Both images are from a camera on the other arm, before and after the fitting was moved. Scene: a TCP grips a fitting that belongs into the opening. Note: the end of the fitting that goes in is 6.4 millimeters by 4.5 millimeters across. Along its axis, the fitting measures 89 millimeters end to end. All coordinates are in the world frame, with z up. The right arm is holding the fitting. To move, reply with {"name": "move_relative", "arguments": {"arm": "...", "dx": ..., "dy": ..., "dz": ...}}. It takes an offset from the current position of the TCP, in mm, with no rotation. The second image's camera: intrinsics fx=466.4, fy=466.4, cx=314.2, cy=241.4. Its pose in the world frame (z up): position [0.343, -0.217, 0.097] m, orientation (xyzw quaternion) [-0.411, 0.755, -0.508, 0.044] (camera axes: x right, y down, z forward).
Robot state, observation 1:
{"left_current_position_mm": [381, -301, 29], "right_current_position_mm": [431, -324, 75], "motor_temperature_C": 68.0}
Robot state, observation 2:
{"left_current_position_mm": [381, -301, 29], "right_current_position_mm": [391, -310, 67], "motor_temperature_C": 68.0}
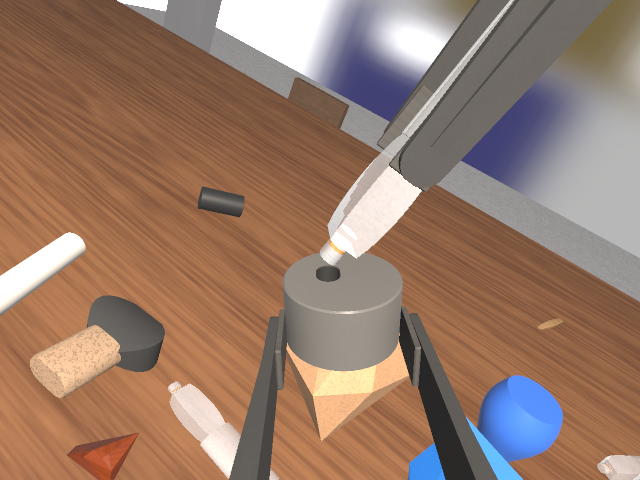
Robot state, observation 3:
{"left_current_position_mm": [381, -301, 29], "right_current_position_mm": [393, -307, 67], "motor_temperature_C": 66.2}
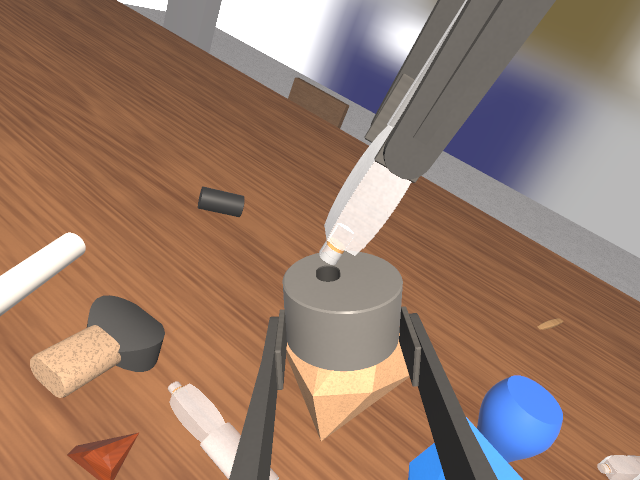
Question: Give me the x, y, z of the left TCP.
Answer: [381, -301, 29]
